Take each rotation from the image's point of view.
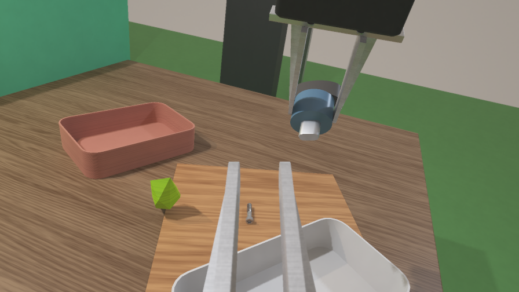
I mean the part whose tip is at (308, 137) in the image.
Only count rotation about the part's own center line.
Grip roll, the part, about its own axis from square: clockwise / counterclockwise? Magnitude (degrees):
Counterclockwise, 18.2°
